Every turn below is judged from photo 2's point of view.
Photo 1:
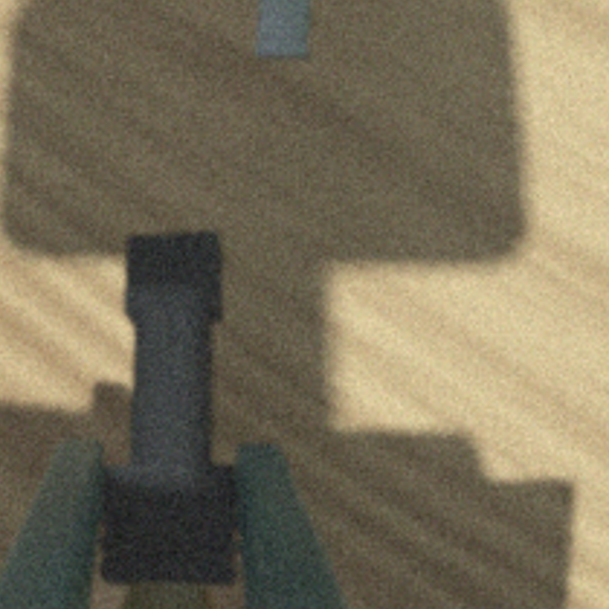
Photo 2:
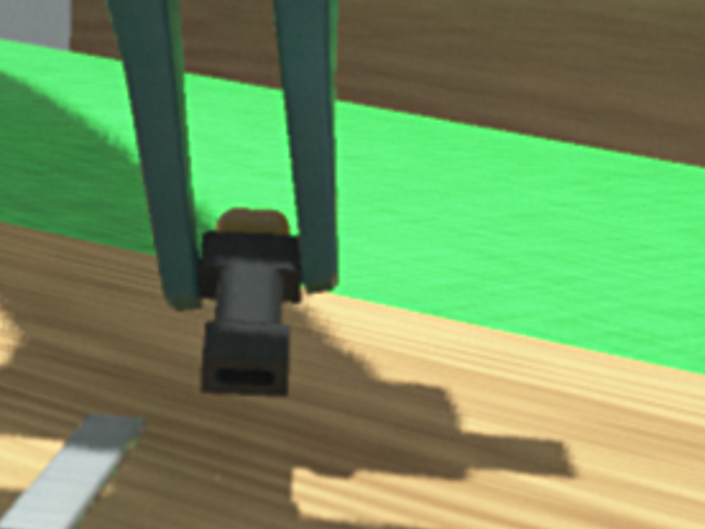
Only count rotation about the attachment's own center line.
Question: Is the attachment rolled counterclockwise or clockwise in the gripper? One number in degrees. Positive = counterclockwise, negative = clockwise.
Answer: -11
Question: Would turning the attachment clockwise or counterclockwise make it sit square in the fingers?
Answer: counterclockwise
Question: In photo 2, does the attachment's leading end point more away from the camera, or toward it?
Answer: toward
